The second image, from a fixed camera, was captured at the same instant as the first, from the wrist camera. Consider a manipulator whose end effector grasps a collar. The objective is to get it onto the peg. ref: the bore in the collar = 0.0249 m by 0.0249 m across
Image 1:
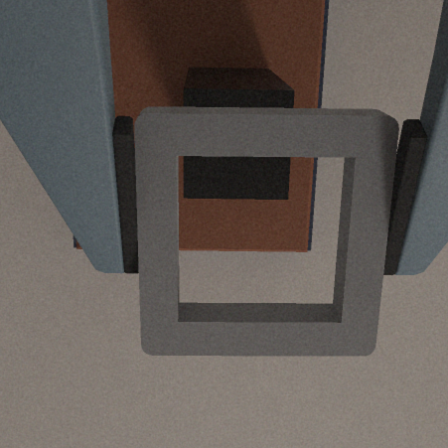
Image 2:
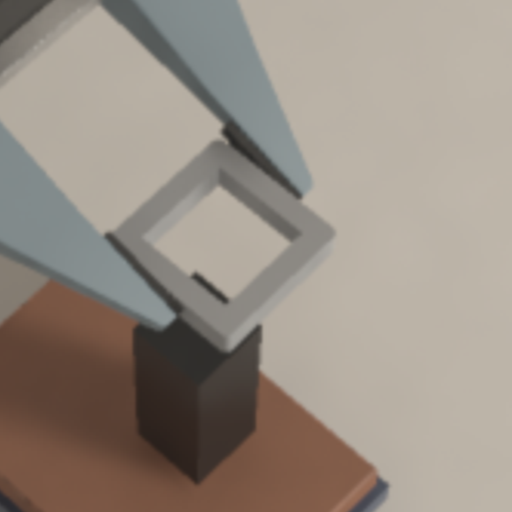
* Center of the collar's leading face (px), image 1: [258, 228]
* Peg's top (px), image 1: [237, 145]
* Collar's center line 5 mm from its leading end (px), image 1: [261, 237]
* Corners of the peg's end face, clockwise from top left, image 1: [183, 88], [294, 90], [288, 199], [183, 198]
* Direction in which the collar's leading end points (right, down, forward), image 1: [-0.02, -0.39, 0.92]
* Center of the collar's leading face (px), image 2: [221, 252]
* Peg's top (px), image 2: [197, 327]
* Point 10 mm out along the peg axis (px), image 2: [197, 308]
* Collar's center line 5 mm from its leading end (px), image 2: [222, 241]
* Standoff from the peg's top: 42.4 mm
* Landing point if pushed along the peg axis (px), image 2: [219, 337]
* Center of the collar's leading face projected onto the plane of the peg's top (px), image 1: [244, 173]

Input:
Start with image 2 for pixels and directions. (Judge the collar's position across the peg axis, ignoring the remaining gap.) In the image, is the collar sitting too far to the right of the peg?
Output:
Yes

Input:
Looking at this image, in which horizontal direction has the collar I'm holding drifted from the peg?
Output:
To the right.

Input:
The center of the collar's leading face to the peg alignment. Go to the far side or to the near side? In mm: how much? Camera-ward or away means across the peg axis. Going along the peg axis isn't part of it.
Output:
Far side, 2.6 mm

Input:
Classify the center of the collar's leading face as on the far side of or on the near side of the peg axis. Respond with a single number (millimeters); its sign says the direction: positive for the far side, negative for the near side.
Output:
-2.6

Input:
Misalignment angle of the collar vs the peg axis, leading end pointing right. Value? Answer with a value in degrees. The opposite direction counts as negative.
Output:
0
